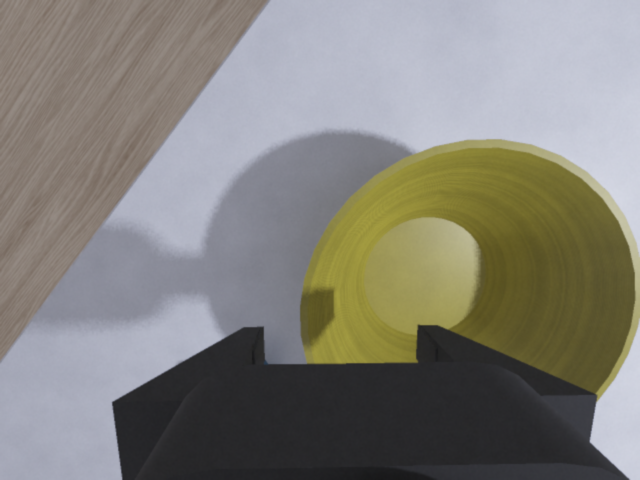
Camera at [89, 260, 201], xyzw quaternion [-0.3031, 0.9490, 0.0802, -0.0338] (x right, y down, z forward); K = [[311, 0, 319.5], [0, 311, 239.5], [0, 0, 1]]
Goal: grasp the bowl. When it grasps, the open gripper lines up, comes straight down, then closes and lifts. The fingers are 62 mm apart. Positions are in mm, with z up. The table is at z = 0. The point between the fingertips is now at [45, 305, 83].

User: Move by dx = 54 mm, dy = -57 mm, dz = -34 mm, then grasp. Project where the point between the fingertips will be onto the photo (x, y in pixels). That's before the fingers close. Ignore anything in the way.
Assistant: [314, 153]

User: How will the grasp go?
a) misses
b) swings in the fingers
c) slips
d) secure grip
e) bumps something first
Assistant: e

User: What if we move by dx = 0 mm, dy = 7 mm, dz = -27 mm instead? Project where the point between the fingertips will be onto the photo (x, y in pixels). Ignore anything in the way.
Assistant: [327, 326]

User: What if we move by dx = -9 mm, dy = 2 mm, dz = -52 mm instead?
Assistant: [344, 307]
